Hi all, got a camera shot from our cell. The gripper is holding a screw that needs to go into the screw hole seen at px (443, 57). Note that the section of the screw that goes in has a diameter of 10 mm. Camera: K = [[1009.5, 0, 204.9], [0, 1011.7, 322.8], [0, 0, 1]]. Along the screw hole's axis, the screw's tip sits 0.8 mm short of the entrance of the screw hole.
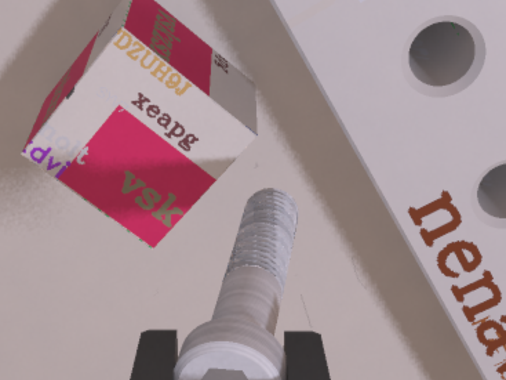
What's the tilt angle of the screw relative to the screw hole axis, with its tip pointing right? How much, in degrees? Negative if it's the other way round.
8
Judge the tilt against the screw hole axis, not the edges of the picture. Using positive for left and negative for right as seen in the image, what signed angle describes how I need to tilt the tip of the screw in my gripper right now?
8°
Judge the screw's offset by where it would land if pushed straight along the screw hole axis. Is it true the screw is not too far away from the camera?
No
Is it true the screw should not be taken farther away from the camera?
Yes
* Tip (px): (272, 211)
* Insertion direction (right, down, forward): [0.03, -0.55, 0.83]
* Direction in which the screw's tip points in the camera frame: [0.17, -0.55, 0.82]
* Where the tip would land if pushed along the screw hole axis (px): (272, 209)
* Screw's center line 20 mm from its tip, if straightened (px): (275, 267)
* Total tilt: 8°
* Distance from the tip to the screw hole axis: 3.93 cm
